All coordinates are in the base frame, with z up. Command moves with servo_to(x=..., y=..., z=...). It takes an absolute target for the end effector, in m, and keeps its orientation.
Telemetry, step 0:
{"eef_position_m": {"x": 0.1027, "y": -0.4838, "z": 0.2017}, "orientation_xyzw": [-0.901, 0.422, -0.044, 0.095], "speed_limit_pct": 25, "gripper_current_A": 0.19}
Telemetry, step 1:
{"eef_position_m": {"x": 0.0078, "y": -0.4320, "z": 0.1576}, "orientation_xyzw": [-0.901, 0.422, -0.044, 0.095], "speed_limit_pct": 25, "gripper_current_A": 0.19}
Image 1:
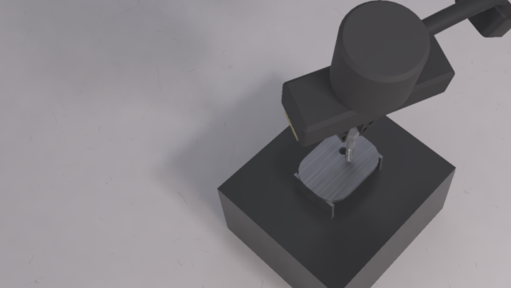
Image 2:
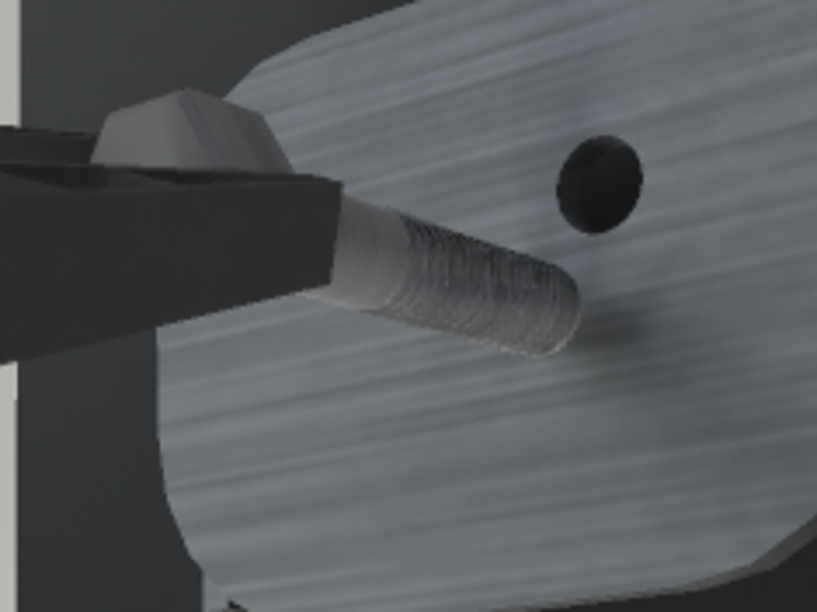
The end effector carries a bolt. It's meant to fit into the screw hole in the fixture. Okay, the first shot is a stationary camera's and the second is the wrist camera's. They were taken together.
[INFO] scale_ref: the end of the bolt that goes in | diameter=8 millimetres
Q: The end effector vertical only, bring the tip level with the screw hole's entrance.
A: servo_to(x=0.0078, y=-0.4320, z=0.1540)

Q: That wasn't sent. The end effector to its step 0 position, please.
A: servo_to(x=0.1027, y=-0.4838, z=0.2017)
